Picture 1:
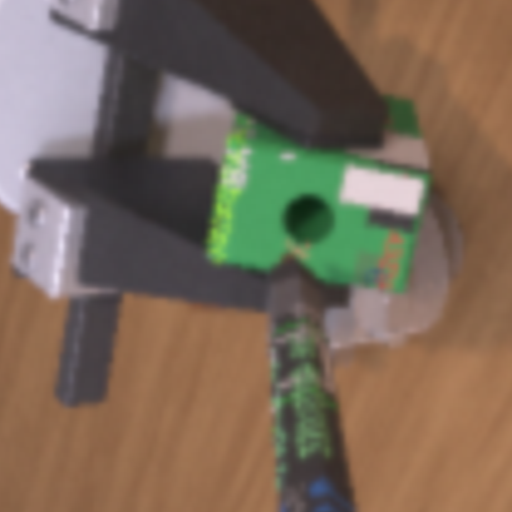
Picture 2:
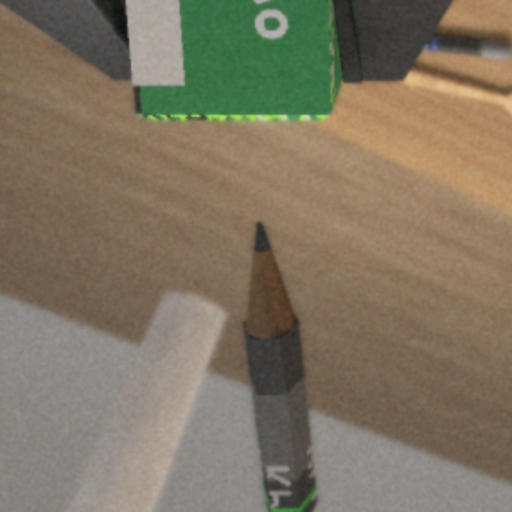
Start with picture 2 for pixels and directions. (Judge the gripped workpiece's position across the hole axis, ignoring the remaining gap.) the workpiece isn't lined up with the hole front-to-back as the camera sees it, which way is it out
forward, toward the camera
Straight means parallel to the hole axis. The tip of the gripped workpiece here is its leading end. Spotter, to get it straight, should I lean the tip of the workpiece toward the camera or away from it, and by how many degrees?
Away from the camera, 2°
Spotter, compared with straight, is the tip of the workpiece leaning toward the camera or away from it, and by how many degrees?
Toward the camera, 2°
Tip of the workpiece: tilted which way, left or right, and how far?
3° to the left
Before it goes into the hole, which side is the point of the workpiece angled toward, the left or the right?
It's angled toward the left.
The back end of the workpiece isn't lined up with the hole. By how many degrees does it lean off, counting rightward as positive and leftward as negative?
+3°
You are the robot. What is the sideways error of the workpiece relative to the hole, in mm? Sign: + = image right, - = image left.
-1 mm
